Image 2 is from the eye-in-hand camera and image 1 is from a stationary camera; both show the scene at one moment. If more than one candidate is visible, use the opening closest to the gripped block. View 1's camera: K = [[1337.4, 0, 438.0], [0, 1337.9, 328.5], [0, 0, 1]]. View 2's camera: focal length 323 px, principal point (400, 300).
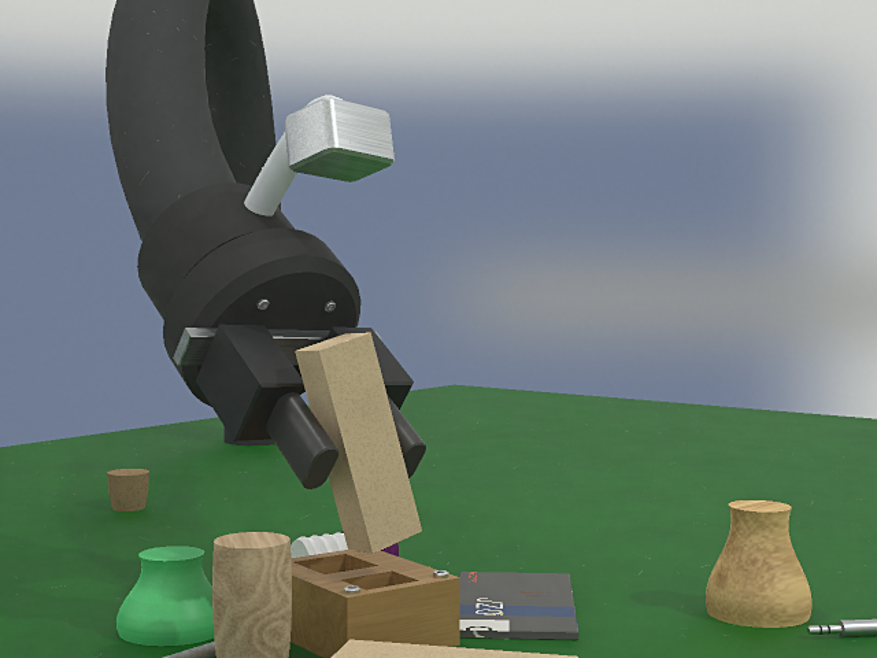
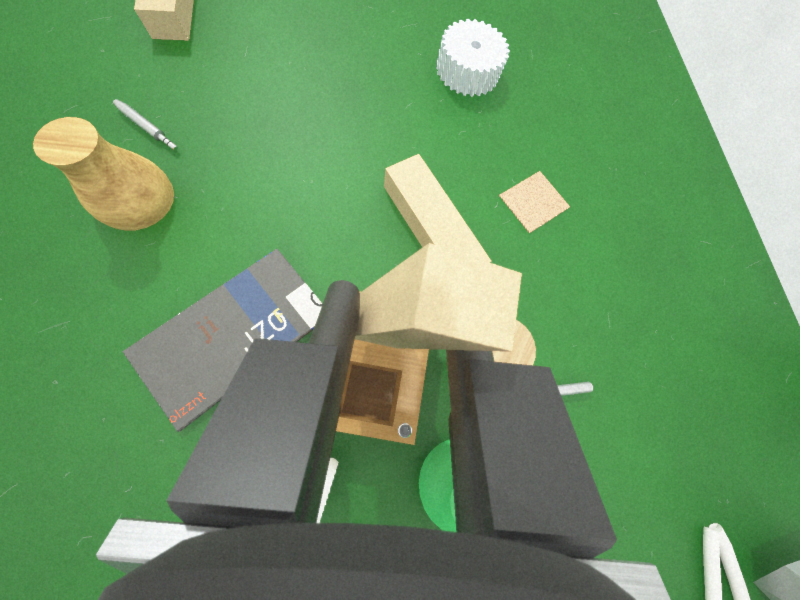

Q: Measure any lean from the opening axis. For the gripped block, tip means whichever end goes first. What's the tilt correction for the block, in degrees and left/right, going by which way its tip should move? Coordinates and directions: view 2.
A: 13° right

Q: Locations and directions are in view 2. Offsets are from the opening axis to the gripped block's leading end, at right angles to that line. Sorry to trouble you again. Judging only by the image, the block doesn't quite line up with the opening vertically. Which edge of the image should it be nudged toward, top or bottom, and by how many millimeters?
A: Top, 2 mm

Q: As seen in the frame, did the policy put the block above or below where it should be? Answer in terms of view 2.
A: Below

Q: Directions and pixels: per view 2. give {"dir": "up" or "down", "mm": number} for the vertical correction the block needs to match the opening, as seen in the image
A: {"dir": "up", "mm": 2}

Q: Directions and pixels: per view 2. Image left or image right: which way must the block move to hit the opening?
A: Image right

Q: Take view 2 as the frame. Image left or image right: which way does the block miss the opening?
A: Image left

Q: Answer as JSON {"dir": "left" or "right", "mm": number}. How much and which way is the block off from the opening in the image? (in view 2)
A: {"dir": "left", "mm": 5}

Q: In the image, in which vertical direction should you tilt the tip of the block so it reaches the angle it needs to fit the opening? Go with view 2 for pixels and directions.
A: Down

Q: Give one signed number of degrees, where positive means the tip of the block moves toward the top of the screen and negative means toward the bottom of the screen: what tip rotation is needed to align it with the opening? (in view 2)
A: -7

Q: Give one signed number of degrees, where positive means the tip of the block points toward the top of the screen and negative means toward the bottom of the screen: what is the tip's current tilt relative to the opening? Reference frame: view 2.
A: 7

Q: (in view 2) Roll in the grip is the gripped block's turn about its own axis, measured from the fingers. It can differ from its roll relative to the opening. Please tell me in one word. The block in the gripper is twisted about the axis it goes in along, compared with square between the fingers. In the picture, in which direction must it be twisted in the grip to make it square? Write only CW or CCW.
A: CCW
